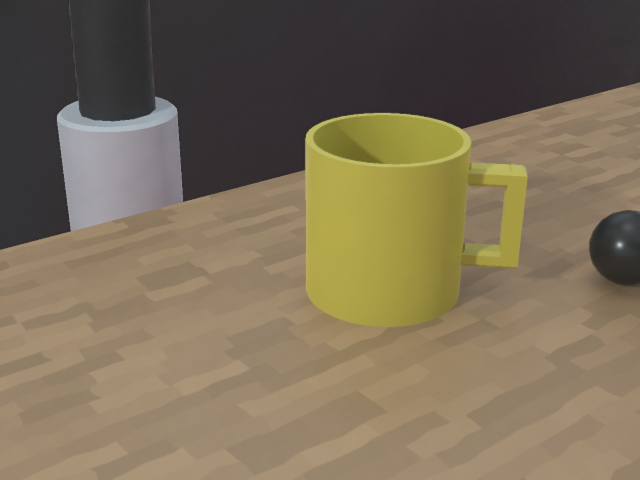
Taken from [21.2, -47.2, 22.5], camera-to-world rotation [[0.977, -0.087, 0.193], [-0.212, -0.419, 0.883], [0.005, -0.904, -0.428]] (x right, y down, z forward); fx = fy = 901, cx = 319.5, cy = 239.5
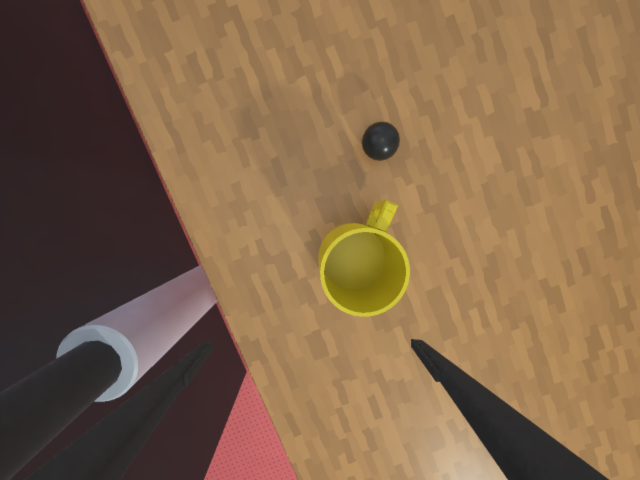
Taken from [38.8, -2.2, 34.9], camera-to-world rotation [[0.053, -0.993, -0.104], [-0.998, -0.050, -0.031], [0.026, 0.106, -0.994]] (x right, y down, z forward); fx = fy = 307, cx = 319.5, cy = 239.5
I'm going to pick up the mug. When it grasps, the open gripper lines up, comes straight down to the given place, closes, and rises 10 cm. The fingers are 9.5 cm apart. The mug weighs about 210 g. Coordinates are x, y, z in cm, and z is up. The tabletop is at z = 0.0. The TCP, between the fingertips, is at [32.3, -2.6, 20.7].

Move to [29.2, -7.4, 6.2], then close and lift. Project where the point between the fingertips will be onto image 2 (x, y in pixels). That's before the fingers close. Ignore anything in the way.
[360, 310]

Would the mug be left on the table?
Yes

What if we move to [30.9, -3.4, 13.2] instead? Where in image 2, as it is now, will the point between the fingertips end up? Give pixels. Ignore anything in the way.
[323, 317]

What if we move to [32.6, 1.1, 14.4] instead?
[258, 296]
